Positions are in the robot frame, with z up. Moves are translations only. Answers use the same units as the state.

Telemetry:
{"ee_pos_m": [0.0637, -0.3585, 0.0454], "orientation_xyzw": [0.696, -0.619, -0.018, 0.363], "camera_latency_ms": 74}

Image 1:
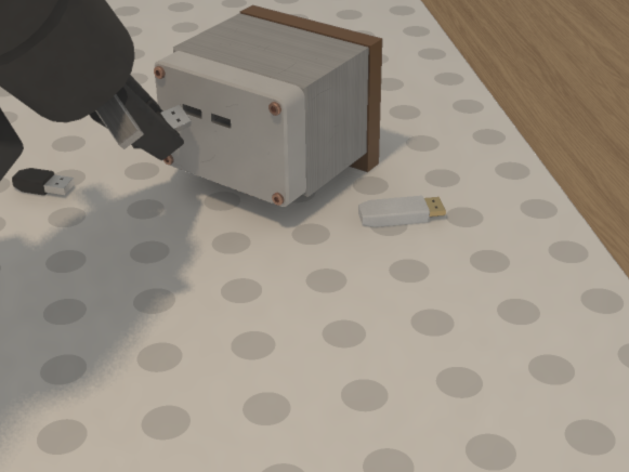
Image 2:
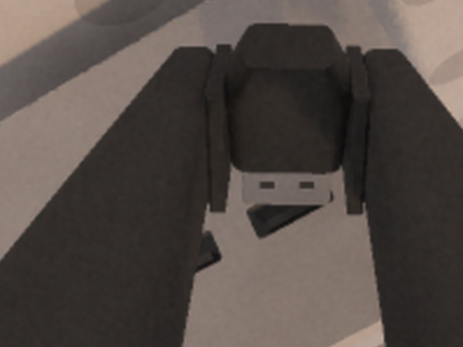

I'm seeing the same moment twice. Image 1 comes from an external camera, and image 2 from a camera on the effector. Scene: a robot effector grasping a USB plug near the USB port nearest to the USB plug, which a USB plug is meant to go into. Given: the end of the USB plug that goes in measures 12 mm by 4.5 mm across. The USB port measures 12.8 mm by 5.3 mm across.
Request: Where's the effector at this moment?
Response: [0.0637, -0.3585, 0.0454]
